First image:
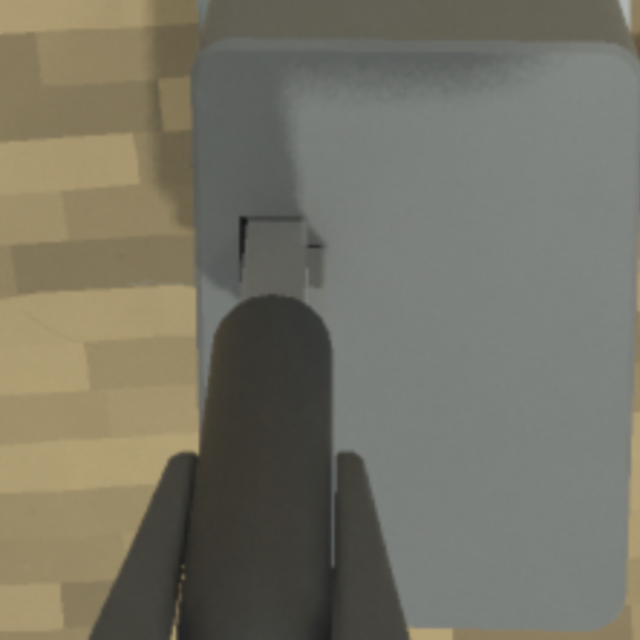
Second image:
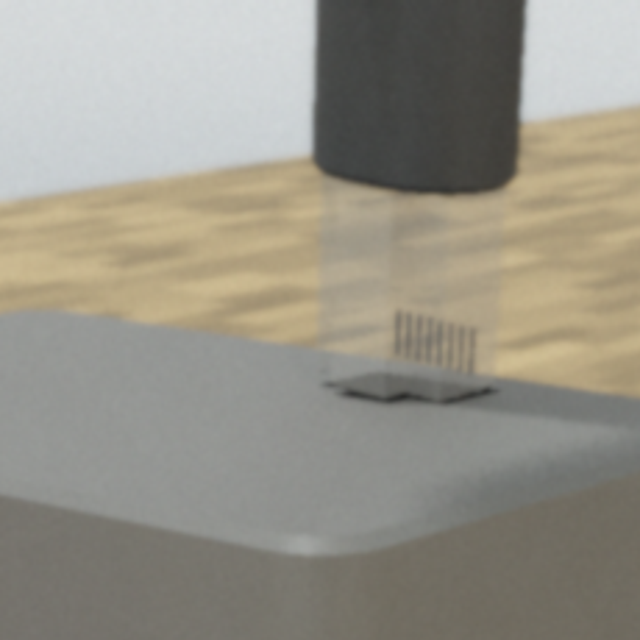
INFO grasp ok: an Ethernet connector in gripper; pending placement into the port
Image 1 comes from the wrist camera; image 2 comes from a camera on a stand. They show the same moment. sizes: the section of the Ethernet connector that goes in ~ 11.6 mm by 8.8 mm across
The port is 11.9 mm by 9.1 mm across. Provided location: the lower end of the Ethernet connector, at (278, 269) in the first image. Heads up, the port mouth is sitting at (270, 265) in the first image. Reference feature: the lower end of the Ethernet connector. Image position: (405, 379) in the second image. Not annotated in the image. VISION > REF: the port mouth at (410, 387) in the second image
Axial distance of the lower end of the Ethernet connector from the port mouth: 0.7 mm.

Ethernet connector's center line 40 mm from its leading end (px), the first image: (259, 582)
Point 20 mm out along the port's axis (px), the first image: (253, 411)
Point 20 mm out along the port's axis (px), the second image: (411, 109)
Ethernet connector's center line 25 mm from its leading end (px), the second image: (419, 30)
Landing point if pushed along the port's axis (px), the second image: (405, 389)
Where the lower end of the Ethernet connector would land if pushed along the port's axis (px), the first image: (278, 264)
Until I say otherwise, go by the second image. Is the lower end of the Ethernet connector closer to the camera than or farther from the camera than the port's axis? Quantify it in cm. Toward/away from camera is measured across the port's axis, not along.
Closer, 0.1 cm
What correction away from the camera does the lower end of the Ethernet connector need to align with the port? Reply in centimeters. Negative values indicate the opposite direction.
0.1
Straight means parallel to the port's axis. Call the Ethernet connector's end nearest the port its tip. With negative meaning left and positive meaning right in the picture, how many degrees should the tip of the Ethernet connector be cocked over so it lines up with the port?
2.1°
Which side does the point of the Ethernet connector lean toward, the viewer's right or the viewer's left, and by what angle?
The viewer's left, 2.1°
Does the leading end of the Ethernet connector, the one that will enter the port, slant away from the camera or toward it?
away
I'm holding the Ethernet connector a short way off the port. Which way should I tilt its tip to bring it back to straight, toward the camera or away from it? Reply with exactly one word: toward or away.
toward
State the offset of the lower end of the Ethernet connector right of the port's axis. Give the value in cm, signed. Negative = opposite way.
0.0
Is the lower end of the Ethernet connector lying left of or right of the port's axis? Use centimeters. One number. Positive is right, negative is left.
0.0
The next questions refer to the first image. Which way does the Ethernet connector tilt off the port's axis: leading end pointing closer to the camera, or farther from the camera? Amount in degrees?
Farther, 5.0°
